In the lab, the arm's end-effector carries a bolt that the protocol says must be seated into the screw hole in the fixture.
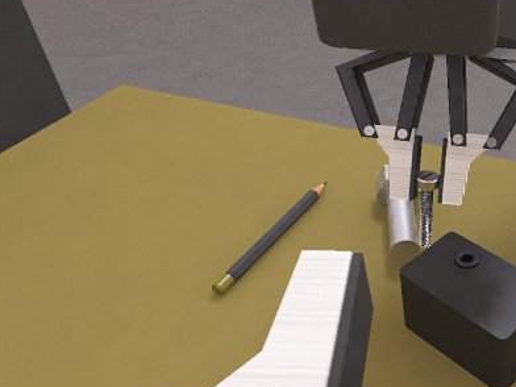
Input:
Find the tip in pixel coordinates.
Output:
[425, 244]
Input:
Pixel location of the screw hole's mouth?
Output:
[466, 257]
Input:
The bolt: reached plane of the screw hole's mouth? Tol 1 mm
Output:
No
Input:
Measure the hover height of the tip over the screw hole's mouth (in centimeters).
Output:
1.89
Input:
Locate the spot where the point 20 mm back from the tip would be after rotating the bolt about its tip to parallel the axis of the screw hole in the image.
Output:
[422, 212]
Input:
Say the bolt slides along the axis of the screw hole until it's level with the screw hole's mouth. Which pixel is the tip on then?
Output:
[426, 272]
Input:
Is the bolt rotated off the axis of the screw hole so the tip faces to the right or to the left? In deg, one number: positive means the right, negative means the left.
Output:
-5
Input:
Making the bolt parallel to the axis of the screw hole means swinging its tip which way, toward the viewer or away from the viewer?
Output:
Away
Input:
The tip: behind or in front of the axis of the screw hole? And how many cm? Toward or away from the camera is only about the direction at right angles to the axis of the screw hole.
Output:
0.98 cm in front
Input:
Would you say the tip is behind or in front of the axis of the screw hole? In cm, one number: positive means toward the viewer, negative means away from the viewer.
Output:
+0.98
